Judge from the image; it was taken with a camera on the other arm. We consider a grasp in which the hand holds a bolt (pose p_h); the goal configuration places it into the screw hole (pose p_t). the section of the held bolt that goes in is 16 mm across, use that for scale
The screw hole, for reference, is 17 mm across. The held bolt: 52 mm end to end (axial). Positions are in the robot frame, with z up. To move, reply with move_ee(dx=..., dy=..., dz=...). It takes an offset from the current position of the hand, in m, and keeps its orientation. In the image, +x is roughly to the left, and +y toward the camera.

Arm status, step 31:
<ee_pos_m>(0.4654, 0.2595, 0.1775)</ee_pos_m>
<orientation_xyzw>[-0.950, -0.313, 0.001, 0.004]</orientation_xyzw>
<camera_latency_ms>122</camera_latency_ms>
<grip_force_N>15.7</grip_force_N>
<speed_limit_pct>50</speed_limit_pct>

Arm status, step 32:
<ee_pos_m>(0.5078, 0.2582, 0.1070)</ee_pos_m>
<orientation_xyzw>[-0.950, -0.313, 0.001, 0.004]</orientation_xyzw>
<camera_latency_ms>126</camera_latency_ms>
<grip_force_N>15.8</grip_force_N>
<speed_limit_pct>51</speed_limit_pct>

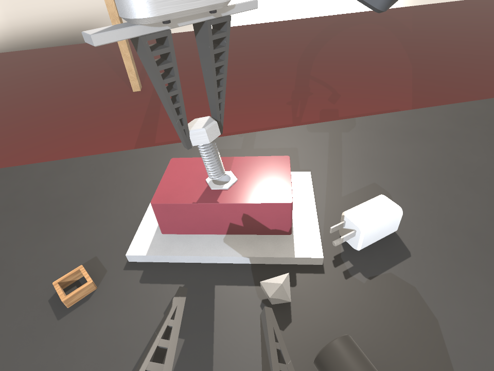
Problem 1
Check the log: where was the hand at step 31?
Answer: (0.4654, 0.2595, 0.1775)
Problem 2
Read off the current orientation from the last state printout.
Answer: [-0.950, -0.313, 0.001, 0.004]
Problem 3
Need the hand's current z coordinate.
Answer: 0.1070 m
